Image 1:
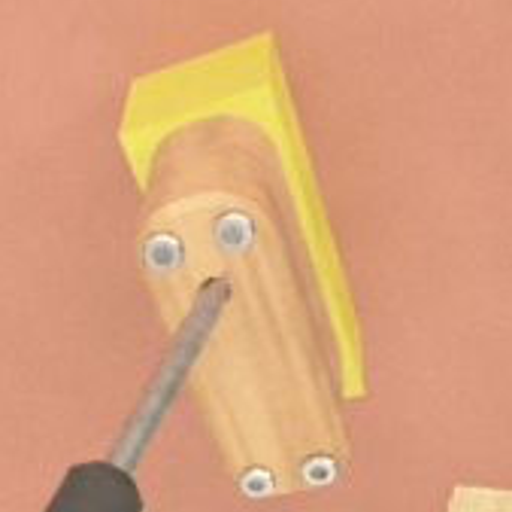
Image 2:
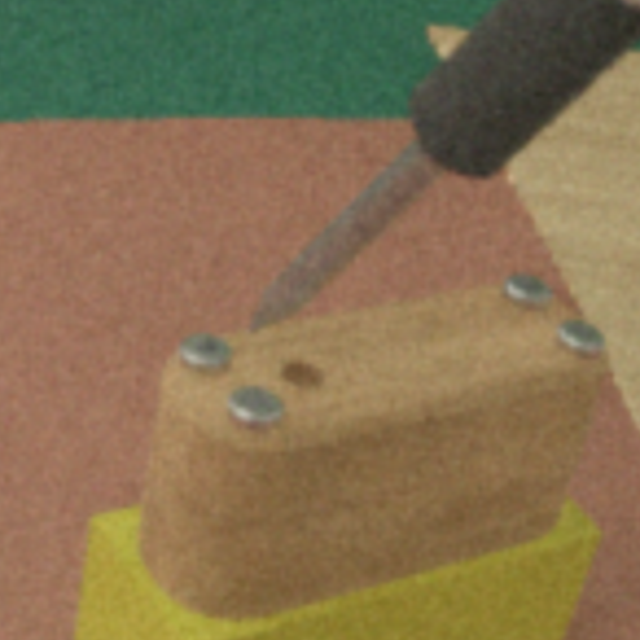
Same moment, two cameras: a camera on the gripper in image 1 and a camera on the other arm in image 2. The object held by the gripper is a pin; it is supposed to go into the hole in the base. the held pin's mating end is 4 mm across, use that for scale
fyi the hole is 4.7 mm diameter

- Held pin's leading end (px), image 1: (227, 272)
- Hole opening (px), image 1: (214, 292)
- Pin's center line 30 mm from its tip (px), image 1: (121, 460)
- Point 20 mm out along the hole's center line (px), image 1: (206, 383)
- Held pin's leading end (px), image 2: (249, 330)
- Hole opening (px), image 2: (302, 375)
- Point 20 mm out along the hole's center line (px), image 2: (336, 202)
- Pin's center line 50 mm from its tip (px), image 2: (569, 20)
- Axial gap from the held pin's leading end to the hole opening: 4.1 mm
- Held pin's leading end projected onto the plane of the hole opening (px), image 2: (243, 364)
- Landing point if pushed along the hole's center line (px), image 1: (228, 254)
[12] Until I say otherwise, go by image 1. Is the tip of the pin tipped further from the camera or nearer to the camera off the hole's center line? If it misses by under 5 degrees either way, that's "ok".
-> Nearer
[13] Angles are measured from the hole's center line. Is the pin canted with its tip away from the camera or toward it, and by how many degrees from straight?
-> Tip toward the camera, 22°
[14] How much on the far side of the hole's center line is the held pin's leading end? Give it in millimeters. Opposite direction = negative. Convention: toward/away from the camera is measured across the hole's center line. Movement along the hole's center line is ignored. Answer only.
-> -5.9
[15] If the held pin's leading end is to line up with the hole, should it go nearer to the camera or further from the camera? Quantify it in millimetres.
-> Further, 5.9 mm
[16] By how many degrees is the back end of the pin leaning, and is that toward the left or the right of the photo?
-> 21°, toward the left.
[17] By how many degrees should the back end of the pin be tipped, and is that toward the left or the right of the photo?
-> 21°, toward the right.
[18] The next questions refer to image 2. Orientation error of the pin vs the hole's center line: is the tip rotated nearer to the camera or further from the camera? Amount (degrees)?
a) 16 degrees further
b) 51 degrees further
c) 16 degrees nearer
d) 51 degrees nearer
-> a
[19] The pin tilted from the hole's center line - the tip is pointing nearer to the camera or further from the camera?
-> Further
